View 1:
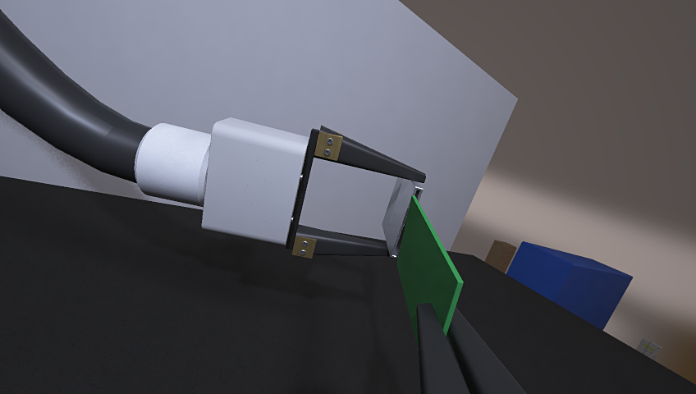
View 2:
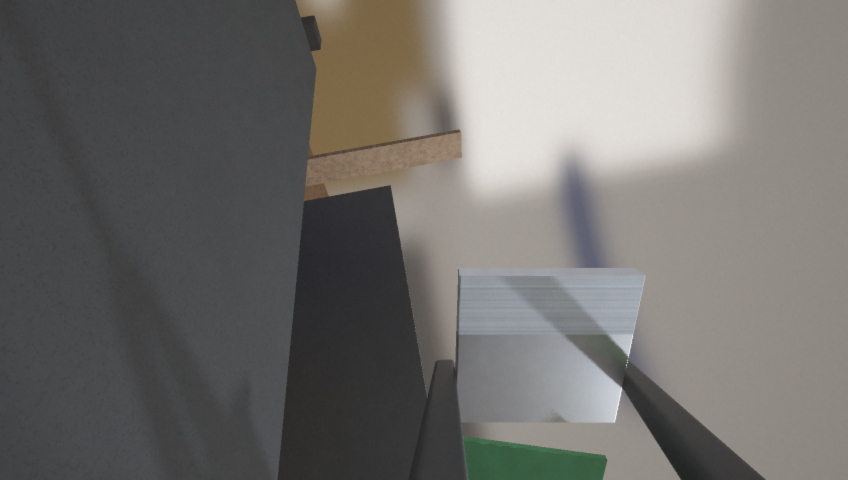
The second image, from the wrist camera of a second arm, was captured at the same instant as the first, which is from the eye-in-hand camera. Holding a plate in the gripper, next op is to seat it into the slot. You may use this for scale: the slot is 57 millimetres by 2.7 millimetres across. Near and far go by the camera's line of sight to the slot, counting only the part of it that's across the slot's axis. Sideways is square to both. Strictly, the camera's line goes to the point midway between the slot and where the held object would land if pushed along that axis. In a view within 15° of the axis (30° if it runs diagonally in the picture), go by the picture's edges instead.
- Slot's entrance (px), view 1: (406, 224)
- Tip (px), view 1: (405, 231)
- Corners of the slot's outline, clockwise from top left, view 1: (417, 189), (420, 190), (396, 256), (393, 255)
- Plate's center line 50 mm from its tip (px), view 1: (420, 273)
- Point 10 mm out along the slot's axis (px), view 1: (408, 230)
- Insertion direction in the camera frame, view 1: [0.00, -0.34, 0.94]
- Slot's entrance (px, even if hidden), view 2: (532, 416)
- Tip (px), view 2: (530, 447)
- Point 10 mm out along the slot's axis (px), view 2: (530, 436)
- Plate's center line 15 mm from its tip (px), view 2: (526, 475)
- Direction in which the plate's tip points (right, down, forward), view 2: [0.03, -0.95, -0.31]
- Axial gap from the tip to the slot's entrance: 12.3 mm
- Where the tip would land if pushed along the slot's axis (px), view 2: (533, 422)
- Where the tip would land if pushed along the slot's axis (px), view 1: (402, 224)
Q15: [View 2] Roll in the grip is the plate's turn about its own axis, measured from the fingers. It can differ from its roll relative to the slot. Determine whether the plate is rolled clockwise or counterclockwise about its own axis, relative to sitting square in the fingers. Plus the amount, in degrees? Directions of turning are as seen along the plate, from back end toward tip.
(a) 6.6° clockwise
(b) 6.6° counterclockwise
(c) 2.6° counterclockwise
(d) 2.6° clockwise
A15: a
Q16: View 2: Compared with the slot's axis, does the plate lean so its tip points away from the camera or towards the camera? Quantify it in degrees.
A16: Away, 0.7°
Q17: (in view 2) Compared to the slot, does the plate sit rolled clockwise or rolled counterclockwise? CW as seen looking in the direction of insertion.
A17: Counterclockwise
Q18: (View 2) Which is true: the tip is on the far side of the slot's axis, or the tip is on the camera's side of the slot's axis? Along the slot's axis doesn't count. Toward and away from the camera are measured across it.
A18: Camera's side
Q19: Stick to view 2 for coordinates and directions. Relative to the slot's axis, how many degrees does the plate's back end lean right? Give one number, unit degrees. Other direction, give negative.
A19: -1.5
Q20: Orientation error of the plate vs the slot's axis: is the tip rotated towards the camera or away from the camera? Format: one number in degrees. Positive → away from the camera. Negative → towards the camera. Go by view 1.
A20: -1.2
